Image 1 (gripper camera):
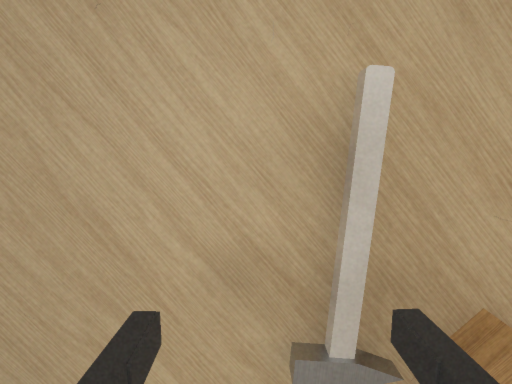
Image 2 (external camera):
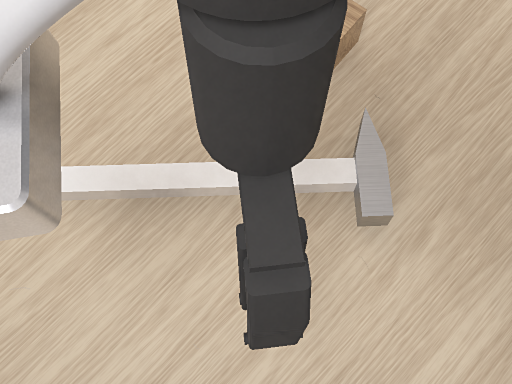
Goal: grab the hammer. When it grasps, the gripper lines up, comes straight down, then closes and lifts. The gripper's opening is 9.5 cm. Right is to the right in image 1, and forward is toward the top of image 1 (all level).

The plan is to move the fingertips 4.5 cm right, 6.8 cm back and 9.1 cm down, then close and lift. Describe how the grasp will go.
It's held firmly, and lifts cleanly.

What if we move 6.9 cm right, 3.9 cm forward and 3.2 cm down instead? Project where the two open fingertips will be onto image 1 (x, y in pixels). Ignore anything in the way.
(316, 217) and (507, 216)

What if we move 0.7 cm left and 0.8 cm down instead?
(150, 317) and (368, 315)

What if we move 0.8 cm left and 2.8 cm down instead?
(160, 295) and (350, 293)

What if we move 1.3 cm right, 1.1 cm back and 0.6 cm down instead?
(197, 344) and (414, 341)
